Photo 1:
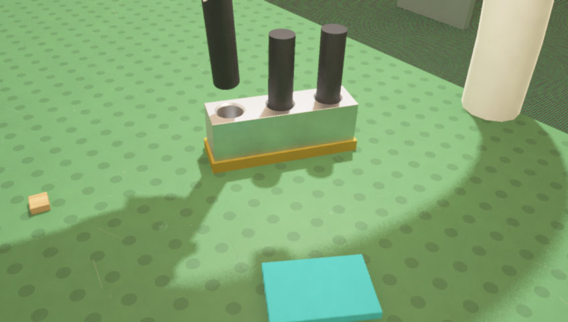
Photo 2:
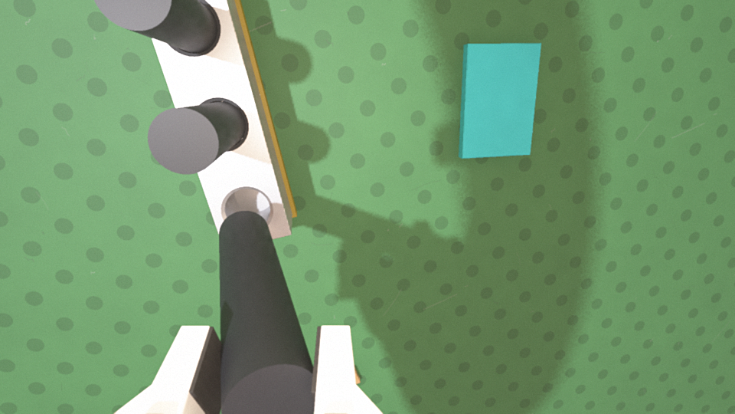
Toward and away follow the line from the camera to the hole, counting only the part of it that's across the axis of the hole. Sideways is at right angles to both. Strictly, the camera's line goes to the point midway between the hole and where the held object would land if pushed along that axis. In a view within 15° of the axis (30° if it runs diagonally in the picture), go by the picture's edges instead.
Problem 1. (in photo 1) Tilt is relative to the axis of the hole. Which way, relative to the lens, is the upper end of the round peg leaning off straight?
Toward the lens
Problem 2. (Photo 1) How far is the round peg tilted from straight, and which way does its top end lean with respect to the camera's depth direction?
11 degrees, top end toward the camera
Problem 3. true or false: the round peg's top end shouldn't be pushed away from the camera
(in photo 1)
false
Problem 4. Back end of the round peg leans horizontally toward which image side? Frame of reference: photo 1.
Left
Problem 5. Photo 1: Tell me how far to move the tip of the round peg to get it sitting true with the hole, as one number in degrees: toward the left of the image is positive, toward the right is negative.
3°
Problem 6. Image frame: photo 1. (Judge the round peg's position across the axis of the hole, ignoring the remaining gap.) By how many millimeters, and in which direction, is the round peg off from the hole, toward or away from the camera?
2.4 mm toward the camera
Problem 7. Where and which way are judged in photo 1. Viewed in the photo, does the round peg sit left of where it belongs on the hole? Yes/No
Yes
